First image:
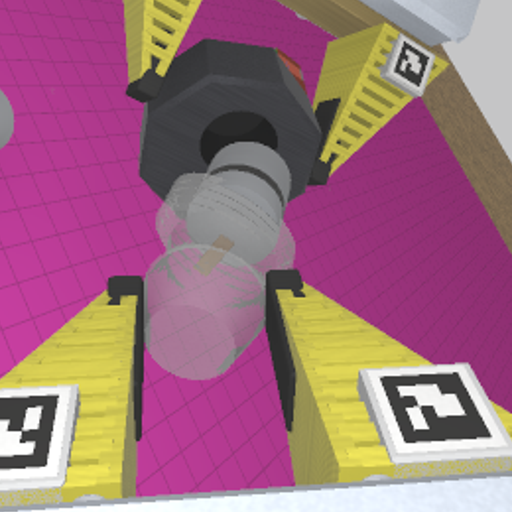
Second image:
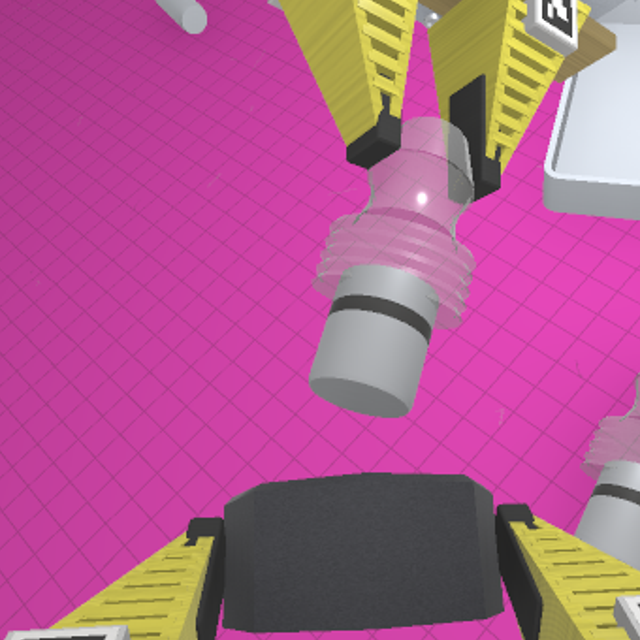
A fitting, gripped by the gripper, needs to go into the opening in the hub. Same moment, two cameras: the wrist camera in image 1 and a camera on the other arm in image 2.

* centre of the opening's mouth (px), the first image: [238, 144]
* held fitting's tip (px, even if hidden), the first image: [250, 177]
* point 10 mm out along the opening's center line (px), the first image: [242, 162]
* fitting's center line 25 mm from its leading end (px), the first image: [233, 221]
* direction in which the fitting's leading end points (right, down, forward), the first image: [0.18, -0.40, 0.90]
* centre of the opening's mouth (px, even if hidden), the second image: [364, 488]
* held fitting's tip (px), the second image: [358, 398]
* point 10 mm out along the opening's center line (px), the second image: [362, 443]
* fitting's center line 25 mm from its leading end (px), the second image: [386, 301]
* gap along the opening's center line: 20 mm
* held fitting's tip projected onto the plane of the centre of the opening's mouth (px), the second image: [362, 487]
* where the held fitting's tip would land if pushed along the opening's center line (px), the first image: [243, 141]
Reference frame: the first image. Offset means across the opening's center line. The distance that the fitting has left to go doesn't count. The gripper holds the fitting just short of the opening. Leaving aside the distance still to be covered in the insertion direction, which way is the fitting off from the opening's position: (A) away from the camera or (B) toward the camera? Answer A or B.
B
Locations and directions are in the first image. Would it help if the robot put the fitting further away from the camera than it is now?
Yes
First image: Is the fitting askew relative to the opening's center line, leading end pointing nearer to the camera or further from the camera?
further
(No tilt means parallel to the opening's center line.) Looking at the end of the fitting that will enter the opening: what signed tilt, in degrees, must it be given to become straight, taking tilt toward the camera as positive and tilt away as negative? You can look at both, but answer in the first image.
11°
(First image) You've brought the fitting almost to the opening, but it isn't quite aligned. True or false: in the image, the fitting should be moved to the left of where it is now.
True
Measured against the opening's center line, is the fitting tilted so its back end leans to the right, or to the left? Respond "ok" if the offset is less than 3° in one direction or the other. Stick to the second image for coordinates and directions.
right
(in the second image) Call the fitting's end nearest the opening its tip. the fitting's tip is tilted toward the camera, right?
yes
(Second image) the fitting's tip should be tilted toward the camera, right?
no
